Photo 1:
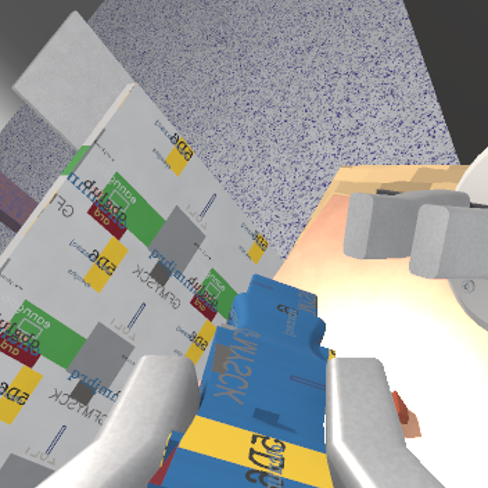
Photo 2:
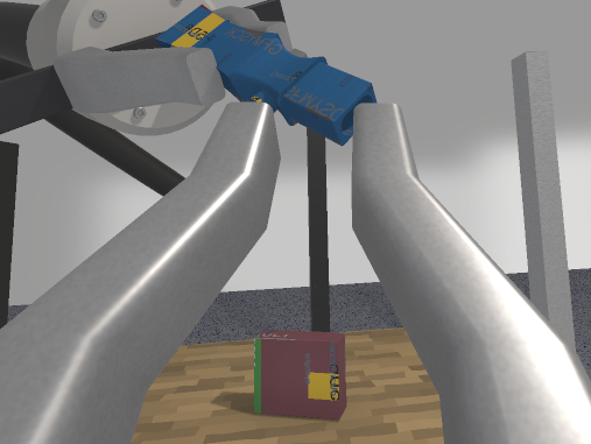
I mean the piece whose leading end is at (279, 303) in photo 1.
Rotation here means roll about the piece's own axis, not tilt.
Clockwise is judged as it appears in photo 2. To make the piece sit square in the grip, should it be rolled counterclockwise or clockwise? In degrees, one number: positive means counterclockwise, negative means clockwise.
-20

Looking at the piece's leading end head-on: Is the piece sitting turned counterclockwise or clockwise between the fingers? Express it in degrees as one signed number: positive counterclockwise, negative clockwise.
20

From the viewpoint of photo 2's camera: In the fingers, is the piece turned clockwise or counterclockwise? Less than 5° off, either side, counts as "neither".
Counterclockwise

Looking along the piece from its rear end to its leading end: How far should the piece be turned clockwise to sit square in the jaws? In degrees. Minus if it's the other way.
-20
